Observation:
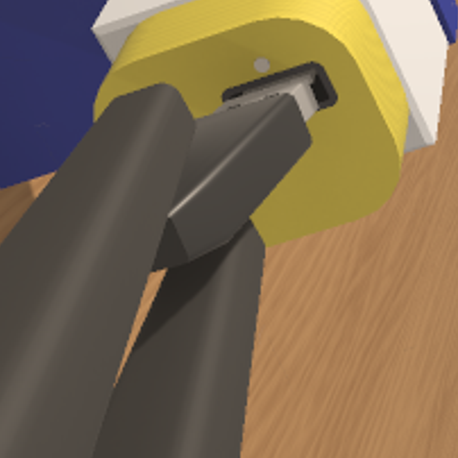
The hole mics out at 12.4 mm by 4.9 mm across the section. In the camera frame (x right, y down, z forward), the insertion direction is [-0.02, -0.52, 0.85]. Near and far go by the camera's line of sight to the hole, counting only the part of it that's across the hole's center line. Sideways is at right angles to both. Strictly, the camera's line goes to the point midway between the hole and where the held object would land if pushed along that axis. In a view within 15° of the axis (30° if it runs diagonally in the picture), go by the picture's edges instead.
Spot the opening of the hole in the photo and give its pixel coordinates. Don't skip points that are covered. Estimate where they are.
[279, 97]
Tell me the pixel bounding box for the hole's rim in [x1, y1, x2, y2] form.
[228, 67, 330, 126]
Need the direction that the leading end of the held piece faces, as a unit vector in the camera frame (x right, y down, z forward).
[0.12, -0.35, 0.93]
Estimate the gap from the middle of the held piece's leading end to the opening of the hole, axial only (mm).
1
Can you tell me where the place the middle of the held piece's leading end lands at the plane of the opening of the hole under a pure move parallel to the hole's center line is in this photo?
[273, 100]
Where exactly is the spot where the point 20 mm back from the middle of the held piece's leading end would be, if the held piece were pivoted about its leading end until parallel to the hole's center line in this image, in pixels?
[245, 187]
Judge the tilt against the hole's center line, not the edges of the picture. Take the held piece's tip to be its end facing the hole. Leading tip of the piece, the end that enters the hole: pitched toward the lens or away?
Away
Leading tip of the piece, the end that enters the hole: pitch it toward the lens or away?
Toward the lens
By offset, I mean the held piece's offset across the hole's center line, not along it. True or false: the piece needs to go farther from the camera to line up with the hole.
False
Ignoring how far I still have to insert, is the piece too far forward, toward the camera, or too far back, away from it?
It's too far back.
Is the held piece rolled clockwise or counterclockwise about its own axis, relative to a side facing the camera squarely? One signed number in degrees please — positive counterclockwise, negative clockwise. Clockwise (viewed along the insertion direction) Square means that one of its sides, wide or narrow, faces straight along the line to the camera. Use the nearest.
-26
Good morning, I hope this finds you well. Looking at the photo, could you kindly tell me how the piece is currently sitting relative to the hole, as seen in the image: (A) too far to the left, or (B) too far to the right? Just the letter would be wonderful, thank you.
A
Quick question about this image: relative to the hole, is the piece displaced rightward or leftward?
It's displaced leftward.
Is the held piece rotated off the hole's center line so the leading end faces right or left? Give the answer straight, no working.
Right
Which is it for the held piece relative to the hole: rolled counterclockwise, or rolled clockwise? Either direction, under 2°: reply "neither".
neither
